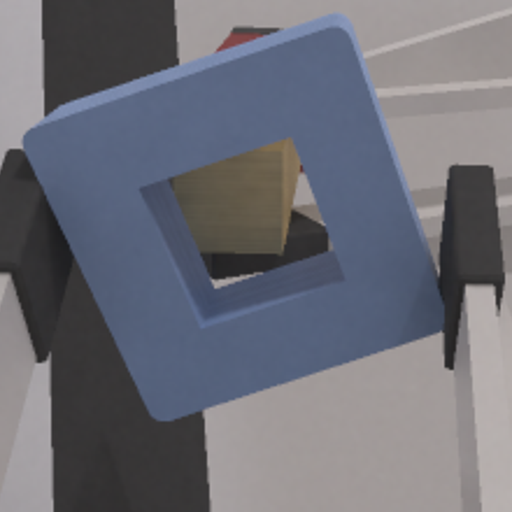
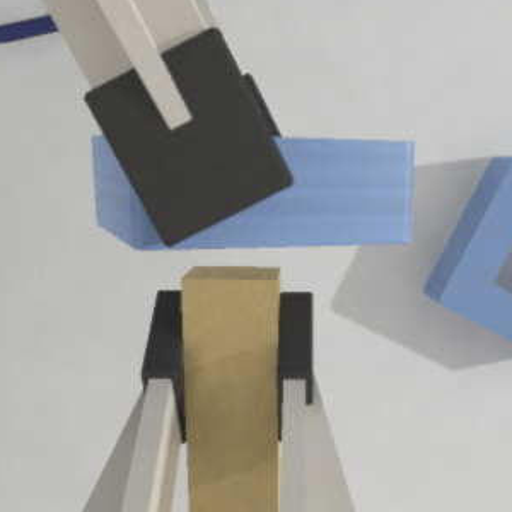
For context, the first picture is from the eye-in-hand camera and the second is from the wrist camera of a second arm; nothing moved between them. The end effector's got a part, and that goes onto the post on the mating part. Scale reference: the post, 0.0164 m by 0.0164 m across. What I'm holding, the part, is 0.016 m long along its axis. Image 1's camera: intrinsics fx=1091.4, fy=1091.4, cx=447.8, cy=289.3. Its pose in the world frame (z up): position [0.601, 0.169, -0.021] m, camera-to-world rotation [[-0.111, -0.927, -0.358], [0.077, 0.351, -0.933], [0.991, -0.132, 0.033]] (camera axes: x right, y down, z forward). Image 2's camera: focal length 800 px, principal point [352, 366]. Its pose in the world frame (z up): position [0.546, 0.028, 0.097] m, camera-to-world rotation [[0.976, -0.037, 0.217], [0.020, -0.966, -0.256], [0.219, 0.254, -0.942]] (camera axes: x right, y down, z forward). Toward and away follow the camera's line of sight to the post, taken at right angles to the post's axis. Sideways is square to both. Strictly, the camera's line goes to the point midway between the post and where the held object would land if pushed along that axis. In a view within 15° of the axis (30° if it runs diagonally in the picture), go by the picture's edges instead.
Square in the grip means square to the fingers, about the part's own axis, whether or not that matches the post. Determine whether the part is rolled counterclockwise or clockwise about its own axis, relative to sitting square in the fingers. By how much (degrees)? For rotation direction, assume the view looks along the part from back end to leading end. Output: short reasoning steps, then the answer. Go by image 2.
Across its leading end, its midline runs from [111, 235] to [358, 231]
Square in the fingers, that would run from [113, 231] to [369, 235]
So it's rolled about 21° counterclockwise
=> counterclockwise, 21°
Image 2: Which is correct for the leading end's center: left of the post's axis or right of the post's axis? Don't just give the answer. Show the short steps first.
Leading end at [243, 233], post at [233, 272]
Gap along the axis ≈ 7.5 mm
Pushed straight on, it lands at [243, 276]
Its miss has a component of 9.8 px right
Scale that way ≈ 5.69 px/mm
Offset = 9.8 / 5.69 = 1.7 mm
=> right
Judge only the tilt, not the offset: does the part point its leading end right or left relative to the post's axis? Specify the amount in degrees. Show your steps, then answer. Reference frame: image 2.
Leading end at [243, 233]
10 mm back along its center line: [242, 173]
If it were straight, that would be at [242, 173]
The difference has a component of 0.0 px left
At about 5.96 px/mm, that's 0.0 / 5.96 = 0.0 mm
Its back end leans asin(0.0 / 10) = 0° that way
=> 0°
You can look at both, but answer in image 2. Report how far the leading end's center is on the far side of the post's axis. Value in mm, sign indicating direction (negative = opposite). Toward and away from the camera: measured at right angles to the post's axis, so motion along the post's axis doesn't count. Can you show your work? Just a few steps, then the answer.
Image 2: leading end at [243, 233], post at [233, 272]
Image 1: leading end at [255, 203], post at [228, 202]
Let g be the gap along the axis, d the offset away from image 2's camera, and s the offset to the right in image 2
s ≈ 1.7 mm
In image 2 it looks 6.7 mm out along the axis: 0.99 g + 0.14 d = 6.7
In image 1 it looks 3.6 mm across the axis (right is positive): -0.89 d - 0.45 s = 3.6
Solving: g = 7.5 mm, d = -4.9 mm
=> -4.9
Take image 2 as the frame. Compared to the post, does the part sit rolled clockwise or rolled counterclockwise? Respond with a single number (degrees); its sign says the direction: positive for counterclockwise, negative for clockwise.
21
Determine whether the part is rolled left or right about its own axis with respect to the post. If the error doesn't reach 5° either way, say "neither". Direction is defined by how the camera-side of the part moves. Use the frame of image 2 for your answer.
right
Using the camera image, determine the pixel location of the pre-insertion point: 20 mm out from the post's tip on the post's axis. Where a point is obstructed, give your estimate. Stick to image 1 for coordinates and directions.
[211, 242]
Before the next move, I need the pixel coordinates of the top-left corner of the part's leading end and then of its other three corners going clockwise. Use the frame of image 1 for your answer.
[49, 109], [346, 8], [443, 289], [173, 378]
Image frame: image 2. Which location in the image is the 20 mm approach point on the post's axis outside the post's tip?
[231, 158]
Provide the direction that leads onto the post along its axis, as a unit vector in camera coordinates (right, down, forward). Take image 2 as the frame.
[-0.02, 0.97, 0.25]
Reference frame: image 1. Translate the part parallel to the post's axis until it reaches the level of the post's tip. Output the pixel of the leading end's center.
[259, 189]
